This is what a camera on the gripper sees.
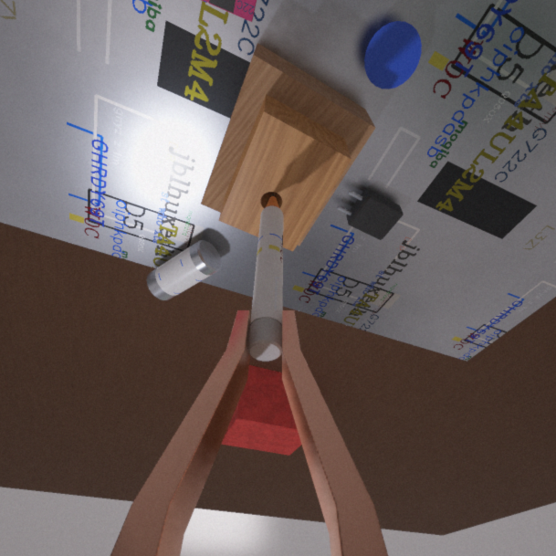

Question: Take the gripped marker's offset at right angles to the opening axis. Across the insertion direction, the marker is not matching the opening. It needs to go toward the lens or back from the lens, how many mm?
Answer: Back from the lens, 7 mm.
